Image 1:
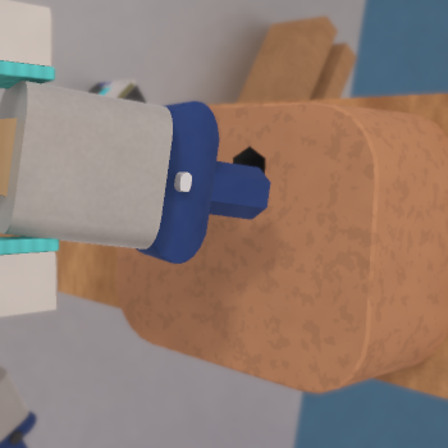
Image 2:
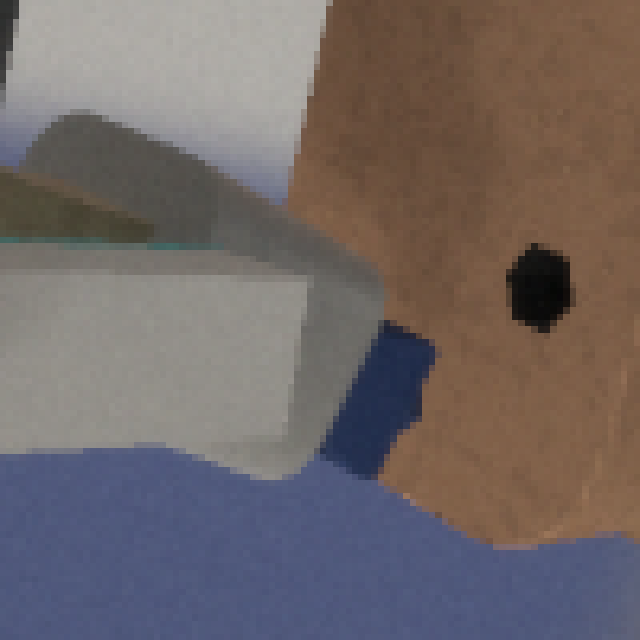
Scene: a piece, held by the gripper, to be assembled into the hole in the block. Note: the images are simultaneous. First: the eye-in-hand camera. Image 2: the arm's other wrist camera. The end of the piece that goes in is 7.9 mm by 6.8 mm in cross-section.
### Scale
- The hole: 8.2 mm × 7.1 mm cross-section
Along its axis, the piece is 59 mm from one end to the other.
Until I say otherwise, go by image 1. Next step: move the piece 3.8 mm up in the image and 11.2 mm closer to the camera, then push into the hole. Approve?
Not yet. That move goes the wrong way. Swing the piece's rear end 7.3 deg down in the image and 19.3 deg closer to the camera, pivoting on its tip. Shift the piece 3.8 mm up in the image and 11.2 mm farther from the camera. Then push it straight in.

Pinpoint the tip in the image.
[257, 194]

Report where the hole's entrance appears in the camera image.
[248, 170]

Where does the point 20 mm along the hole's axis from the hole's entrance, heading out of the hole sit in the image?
[165, 168]

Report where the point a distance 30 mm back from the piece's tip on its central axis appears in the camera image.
[67, 166]

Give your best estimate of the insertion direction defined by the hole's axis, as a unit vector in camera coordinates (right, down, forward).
[0.77, -0.02, 0.64]

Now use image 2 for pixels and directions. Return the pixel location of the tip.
[388, 400]

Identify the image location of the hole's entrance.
[539, 288]

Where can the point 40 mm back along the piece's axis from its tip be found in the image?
[65, 250]

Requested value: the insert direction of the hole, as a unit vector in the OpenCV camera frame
[0.77, -0.02, 0.64]

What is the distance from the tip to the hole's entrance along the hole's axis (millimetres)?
11.6 mm

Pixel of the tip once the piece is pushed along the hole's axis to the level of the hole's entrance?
[480, 396]

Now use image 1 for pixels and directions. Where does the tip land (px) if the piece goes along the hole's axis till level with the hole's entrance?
[303, 193]

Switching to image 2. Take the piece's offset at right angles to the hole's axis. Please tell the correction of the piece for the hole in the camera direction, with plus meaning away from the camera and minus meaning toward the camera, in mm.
-7.0 mm

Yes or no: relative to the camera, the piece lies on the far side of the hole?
Yes
